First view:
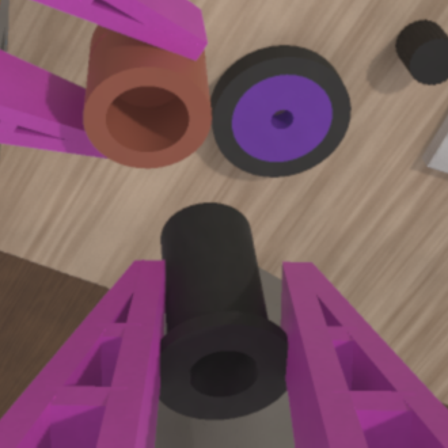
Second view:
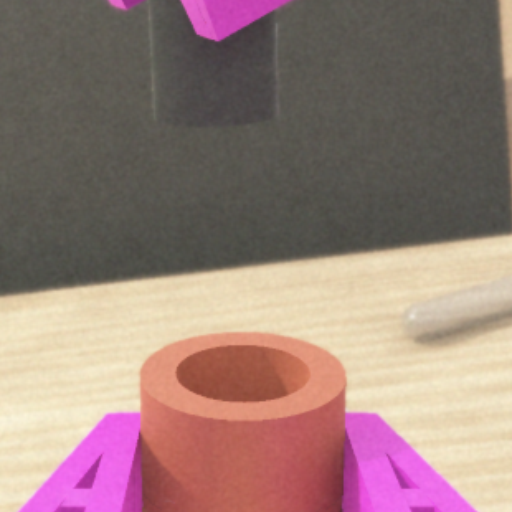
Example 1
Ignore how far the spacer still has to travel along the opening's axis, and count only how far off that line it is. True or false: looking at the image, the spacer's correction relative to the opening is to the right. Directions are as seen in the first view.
False

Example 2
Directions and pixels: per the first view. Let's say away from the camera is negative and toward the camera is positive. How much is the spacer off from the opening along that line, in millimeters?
-2.0 mm

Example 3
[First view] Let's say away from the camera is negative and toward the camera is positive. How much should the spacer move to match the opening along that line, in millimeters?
+2.0 mm

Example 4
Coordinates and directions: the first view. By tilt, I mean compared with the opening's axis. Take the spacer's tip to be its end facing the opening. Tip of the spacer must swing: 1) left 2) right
2

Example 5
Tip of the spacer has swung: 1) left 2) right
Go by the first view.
1
